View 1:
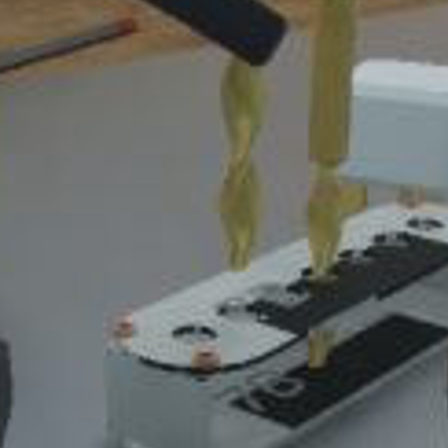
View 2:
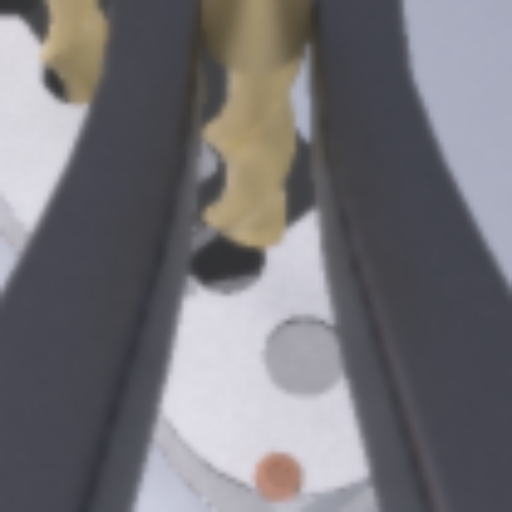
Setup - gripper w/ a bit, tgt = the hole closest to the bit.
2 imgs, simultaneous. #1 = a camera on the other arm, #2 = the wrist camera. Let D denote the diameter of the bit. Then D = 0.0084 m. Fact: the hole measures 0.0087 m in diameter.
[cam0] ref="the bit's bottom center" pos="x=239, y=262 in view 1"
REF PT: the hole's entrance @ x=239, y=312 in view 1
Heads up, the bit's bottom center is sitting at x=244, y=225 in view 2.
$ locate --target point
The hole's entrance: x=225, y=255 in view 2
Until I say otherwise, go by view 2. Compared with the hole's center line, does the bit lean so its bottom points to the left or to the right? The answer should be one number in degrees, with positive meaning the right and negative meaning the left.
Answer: -1

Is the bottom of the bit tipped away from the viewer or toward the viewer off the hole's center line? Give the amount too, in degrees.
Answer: away, 1°
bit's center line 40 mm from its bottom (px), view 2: x=253, y=55
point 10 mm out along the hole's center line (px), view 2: x=225, y=222
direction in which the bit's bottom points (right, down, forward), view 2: [0.00, 0.45, 0.89]
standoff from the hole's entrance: 11.2 mm
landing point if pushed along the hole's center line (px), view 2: x=244, y=262
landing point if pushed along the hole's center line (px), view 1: x=238, y=316
